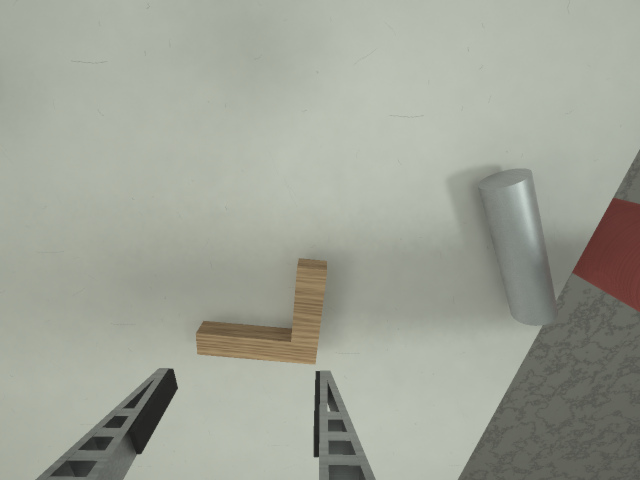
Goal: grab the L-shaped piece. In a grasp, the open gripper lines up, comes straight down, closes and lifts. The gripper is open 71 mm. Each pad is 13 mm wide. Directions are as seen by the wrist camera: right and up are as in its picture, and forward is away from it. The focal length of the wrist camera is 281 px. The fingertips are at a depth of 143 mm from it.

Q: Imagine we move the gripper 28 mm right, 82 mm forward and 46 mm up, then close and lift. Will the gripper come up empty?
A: No.
